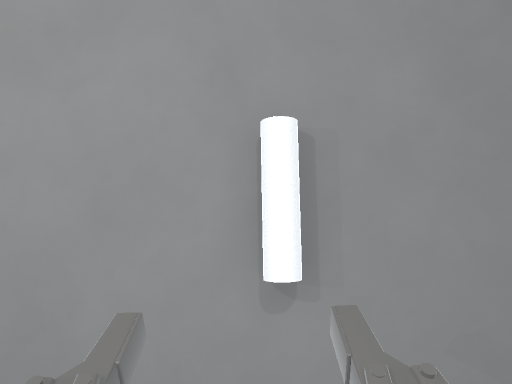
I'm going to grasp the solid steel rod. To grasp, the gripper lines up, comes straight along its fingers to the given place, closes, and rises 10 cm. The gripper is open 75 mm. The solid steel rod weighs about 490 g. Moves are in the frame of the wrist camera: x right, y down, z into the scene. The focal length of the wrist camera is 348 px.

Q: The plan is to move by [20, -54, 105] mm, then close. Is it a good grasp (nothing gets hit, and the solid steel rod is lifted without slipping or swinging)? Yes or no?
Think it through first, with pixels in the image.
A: Open fingertips: [220, 192] and [326, 188]
Their height above the table: 15 mm
Way in: clear.
The fingers overlap it by 16 mm from their tips.
Width at the pads: 26 mm
Once gripped, the pads press on it head-on.
Weight: about 490 g
Center of mass: [280, 198]
The pads can hold that.
Answer: Yes

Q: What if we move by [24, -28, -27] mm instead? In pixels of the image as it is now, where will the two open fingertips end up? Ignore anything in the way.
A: [193, 271] and [421, 263]
